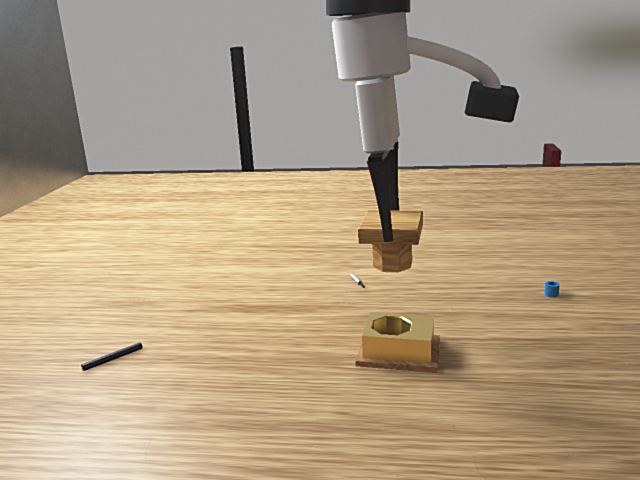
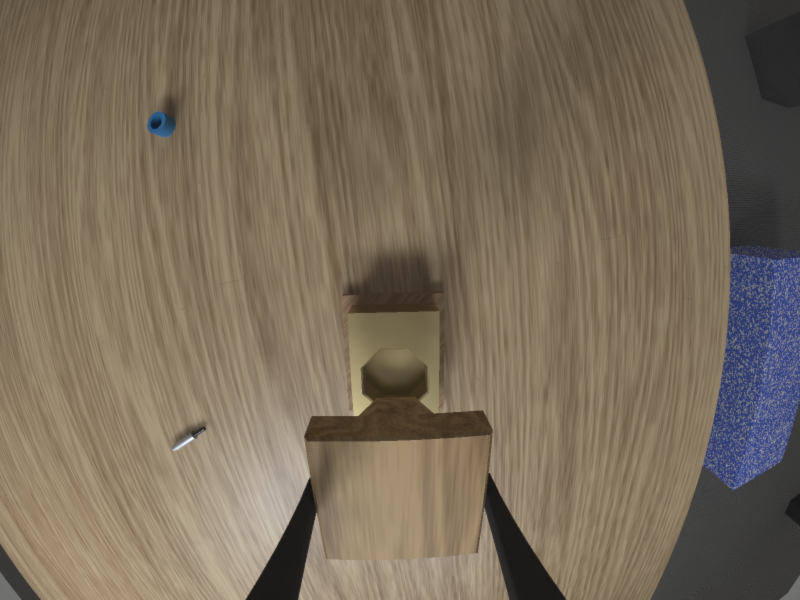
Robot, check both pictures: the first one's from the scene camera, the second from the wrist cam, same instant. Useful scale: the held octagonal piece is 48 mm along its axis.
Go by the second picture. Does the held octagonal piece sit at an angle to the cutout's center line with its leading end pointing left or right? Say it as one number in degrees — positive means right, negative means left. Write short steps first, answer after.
Leading end at [396, 434]
30 mm back along its center line: [399, 475]
If it were straight, that would be at [397, 474]
The difference has a component of 1.6 px right
At about 2.75 px/mm, that's 1.6 / 2.75 = 0.6 mm
Its back end leans asin(0.6 / 30) = 1° that way, so its leading end points left
Answer: -1

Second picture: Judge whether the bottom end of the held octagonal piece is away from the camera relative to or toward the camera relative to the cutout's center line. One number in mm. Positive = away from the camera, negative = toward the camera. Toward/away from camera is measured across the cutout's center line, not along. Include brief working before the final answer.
The second picture: leading end at [396, 434], cutout at [395, 380]
The first picture: leading end at [392, 265], cutout at [391, 325]
Let g be the gap along the axis, d the offset away from the second picture's camera, and s the offset to the right in the second picture
s ≈ 0.3 mm
In the second picture it looks 23.5 mm out along the axis: 0.38 g + 0.93 d = 23.5
In the first picture it looks 59.2 mm out along the axis: 0.88 g + 0.06 d - 0.47 s = 59.2
Solving: g = 67.6 mm, d = -2.3 mm
Answer: -2.3
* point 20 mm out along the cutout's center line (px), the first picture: [391, 307]
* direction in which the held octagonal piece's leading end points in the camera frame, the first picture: [0.07, 0.93, 0.35]
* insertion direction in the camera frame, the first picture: [0.05, 0.94, 0.34]
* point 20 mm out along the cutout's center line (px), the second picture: [395, 394]
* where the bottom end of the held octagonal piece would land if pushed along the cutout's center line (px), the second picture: [395, 377]
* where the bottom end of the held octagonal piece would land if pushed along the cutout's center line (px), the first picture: [393, 325]

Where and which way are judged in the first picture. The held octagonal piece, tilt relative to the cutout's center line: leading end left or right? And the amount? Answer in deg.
1° right

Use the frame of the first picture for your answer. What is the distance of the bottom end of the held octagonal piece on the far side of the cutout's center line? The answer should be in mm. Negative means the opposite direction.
-0.6
